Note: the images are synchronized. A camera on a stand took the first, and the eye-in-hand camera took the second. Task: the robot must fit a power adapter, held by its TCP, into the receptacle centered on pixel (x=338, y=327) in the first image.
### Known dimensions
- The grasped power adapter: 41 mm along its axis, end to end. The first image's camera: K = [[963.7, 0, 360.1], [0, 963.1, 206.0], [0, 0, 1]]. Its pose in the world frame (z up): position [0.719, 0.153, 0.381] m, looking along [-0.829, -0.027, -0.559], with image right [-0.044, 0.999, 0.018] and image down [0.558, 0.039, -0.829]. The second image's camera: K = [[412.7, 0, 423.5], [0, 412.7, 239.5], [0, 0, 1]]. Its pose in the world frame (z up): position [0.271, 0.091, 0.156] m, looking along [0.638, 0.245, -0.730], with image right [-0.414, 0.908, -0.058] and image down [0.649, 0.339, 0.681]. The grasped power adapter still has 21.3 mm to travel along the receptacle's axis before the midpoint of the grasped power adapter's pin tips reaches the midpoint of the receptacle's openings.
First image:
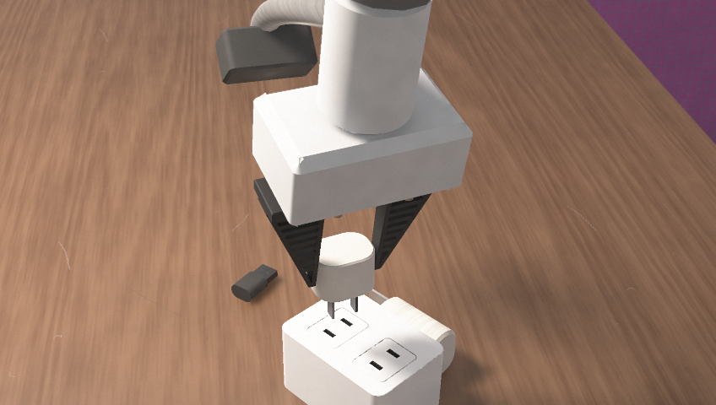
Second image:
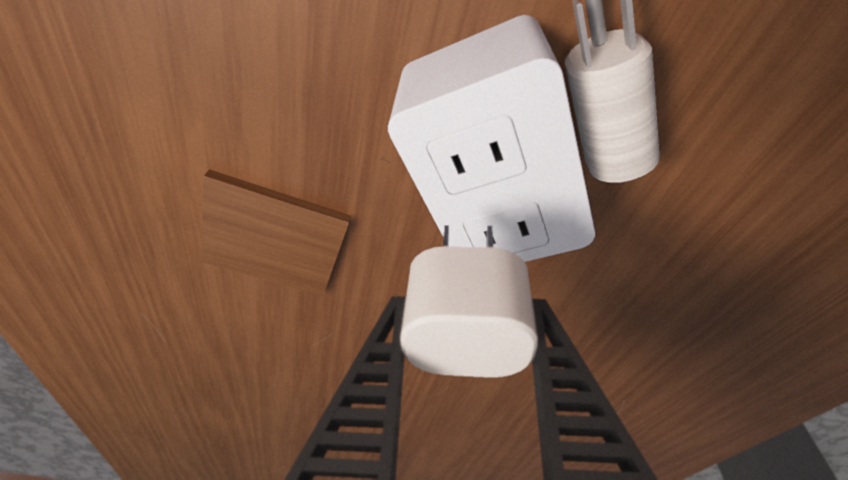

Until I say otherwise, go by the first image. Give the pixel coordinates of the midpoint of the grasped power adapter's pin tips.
(342, 312)
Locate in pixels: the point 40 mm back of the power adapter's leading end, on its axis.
(342, 249)
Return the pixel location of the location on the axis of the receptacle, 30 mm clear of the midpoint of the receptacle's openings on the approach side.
(338, 283)
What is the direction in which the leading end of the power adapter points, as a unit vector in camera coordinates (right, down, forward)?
[0.00, 0.82, 0.57]
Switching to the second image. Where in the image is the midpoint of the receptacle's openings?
(477, 158)
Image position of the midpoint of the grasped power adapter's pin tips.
(467, 232)
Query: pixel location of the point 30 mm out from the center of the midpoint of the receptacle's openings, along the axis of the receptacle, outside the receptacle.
(481, 218)
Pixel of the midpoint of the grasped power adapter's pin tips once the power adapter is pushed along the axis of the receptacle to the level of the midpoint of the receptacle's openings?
(466, 190)
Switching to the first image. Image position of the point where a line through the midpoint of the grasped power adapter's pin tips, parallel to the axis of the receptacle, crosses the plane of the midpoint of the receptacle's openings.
(342, 343)
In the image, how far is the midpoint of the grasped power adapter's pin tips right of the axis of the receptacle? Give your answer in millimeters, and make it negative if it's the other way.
2.4
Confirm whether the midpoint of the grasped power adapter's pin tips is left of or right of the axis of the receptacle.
right
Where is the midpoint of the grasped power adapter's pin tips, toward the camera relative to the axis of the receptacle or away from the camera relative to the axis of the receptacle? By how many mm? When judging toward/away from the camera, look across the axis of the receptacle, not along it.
toward, 12.7 mm
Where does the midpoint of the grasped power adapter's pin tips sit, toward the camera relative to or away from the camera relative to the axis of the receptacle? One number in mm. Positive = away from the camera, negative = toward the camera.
-12.7
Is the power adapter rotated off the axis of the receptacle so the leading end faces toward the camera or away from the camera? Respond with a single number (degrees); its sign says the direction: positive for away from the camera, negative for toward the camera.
1
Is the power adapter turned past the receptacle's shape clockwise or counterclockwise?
clockwise
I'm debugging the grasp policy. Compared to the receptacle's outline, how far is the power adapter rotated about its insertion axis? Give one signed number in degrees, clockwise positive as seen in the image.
21°
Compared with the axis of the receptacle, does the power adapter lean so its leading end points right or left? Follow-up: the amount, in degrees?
right, 1°
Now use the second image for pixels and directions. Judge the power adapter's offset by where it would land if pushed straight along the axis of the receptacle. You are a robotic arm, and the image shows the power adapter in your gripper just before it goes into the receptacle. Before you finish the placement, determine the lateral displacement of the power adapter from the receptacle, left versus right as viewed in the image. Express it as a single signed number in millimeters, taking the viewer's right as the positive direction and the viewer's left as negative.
-3.9 mm
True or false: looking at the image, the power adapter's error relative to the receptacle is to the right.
False
